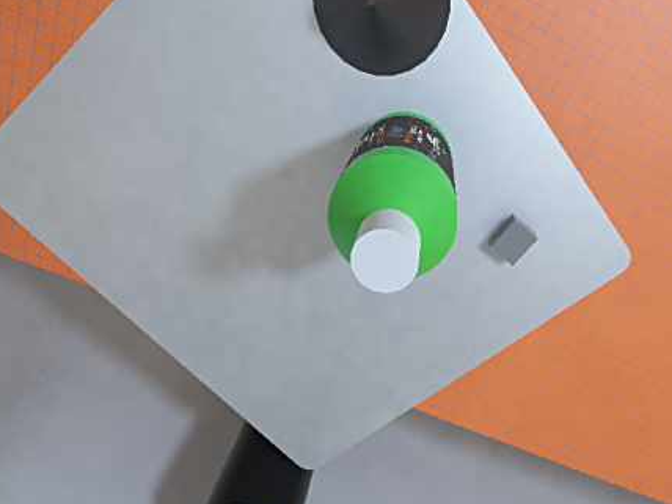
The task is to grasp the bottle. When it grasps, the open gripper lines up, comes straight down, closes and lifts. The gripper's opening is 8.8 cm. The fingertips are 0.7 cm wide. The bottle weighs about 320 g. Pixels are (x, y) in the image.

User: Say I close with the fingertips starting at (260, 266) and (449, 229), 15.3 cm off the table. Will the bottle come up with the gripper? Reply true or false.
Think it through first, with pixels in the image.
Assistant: Way in: clear.
The fingers overlap it by 2.5 cm from their tips.
Width at the pads: 3.0 cm
Once gripped, the pads press on it head-on.
Weight: about 320 g
Center of mass: (398, 191), 0.1 cm horizontally from the middle of where it's gripped
The pads can hold that.
Answer: true
